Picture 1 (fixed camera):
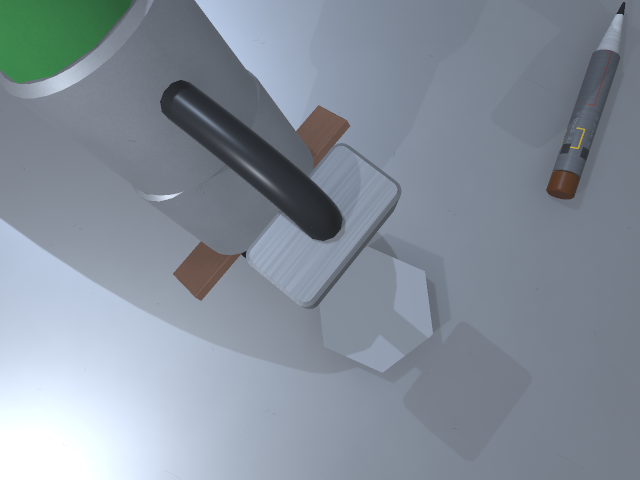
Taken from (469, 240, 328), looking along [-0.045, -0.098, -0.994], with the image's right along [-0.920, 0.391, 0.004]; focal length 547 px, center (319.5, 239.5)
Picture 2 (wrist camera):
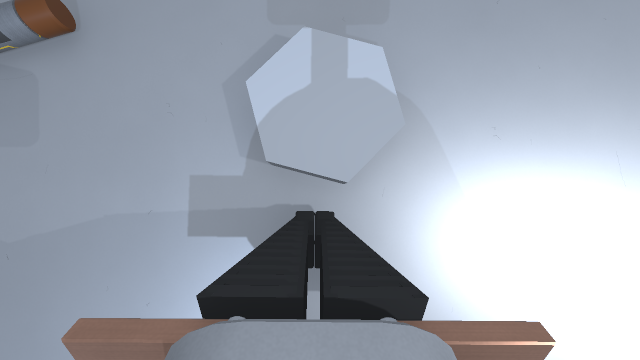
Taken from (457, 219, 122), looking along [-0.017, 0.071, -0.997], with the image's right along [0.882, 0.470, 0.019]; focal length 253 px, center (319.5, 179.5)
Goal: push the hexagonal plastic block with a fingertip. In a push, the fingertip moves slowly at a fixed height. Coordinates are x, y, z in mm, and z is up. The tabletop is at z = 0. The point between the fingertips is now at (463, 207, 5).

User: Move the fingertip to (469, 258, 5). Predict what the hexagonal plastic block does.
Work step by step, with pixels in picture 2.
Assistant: The push goes from (314, 227) to (376, 135).
In picture 2, it goes mostly up.
The center of mass is at (324, 108).
The push's line passes right of the center of mass.
Pushing up, right of the center of mass, turns it counterclockwise.
Answer: It slides, and turns counterclockwise by about 40° (seen from above).

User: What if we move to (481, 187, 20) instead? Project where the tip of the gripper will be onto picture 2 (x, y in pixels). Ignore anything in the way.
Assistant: (330, 297)
